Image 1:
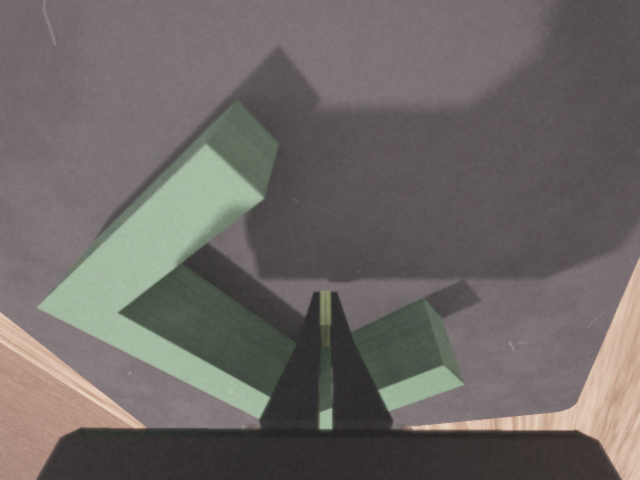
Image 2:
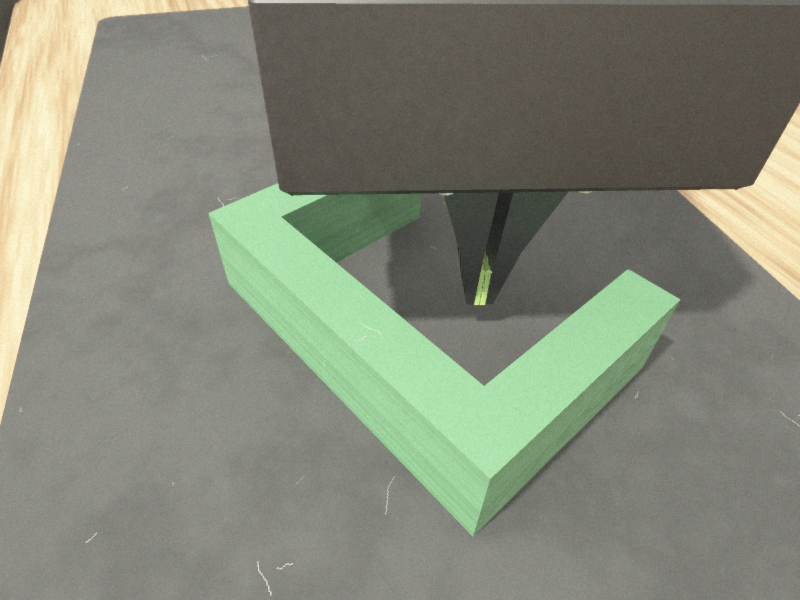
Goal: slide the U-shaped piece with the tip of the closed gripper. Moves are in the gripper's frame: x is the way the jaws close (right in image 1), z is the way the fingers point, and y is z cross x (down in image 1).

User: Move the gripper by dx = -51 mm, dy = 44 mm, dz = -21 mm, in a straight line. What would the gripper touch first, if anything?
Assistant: The U-shaped piece

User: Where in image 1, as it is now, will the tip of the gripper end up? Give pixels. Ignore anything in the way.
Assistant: [203, 410]

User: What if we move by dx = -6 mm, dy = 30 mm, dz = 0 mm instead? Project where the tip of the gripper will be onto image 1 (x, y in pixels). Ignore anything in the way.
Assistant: [311, 347]

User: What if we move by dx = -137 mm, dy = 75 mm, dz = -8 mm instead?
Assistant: [56, 412]

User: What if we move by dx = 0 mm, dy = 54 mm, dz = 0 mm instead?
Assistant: [325, 377]

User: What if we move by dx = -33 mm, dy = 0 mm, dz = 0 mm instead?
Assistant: [240, 302]

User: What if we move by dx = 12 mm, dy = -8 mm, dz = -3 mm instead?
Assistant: [357, 293]

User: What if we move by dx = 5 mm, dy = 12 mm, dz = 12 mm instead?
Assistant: [335, 299]
